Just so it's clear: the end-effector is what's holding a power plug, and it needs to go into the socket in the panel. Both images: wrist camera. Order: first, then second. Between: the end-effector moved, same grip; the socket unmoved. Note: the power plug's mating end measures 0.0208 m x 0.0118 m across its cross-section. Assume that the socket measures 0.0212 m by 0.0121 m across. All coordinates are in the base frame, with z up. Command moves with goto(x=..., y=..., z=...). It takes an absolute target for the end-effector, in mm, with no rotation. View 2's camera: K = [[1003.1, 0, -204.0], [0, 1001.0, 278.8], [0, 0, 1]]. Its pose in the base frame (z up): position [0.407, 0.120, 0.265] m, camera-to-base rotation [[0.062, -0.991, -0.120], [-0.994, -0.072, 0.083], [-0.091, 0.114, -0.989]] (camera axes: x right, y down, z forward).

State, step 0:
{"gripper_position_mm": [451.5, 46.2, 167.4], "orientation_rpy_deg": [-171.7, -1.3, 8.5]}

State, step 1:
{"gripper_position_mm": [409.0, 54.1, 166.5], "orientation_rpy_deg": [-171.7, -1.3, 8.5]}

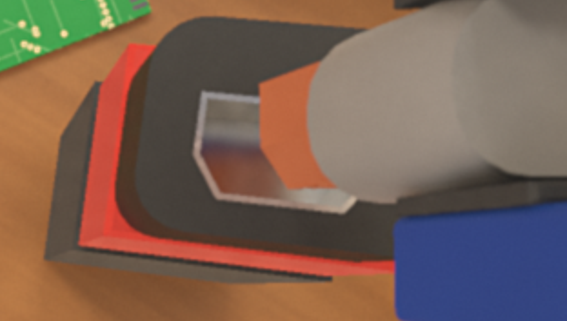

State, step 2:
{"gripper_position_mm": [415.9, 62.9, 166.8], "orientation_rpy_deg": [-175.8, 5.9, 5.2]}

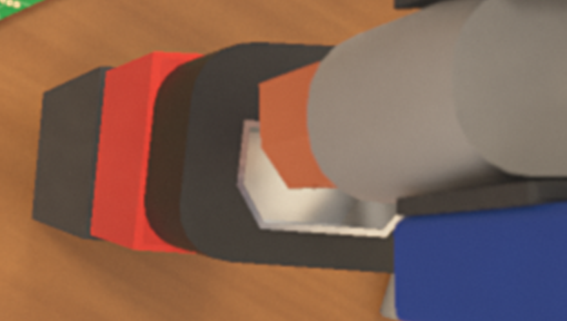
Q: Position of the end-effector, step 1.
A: [409.0, 54.1, 166.5]

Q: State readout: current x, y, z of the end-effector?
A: [415.9, 62.9, 166.8]

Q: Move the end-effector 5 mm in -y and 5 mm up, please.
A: goto(x=415.9, y=57.9, z=171.8)
